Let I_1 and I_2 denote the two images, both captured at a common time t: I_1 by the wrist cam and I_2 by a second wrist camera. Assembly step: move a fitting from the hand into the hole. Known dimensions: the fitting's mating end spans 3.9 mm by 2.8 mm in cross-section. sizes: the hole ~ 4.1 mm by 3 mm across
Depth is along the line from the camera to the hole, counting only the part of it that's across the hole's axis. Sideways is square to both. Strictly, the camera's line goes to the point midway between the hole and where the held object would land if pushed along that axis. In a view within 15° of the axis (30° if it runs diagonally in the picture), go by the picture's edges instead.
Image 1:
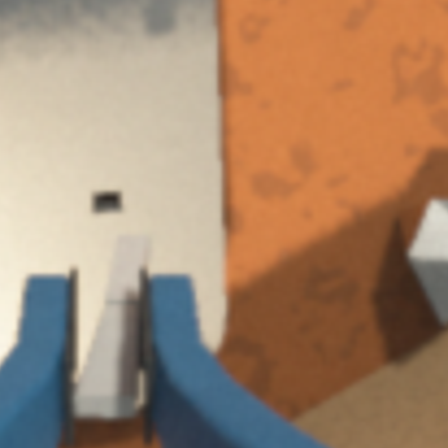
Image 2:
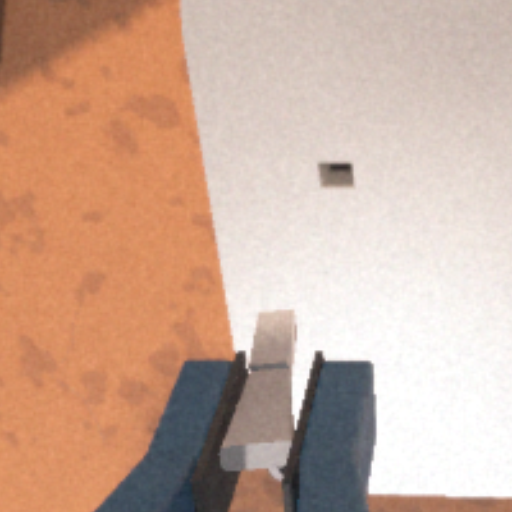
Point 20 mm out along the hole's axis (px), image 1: (125, 252)
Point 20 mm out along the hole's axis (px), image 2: (295, 243)
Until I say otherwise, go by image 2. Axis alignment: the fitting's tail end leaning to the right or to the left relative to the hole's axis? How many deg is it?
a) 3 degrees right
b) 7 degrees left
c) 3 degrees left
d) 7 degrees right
d
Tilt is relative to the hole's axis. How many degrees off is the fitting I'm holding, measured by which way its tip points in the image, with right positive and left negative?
-7°
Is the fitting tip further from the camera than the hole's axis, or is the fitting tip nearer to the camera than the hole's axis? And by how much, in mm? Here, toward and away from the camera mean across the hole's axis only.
Further, 3.9 mm
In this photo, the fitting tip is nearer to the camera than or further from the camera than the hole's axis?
Further
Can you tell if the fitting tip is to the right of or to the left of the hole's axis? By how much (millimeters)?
Right, 2.6 mm
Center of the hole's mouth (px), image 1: (107, 202)
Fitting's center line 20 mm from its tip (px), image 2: (267, 395)
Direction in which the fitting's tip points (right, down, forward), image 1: [0.10, -0.34, 0.94]
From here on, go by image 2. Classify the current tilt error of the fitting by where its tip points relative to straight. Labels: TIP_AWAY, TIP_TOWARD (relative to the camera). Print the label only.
TIP_AWAY
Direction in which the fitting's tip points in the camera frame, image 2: [-0.10, -0.37, 0.92]
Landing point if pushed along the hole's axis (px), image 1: (105, 171)
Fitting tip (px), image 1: (133, 245)
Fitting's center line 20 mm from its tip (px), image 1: (117, 333)
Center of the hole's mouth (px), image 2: (336, 174)
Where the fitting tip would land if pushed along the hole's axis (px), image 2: (340, 209)
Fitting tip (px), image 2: (278, 321)
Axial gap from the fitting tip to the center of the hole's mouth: 29.6 mm
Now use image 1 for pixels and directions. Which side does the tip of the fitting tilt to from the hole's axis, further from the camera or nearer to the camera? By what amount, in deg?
Nearer, 3 degrees
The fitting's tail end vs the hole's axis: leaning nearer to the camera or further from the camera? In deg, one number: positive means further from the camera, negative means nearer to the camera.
3
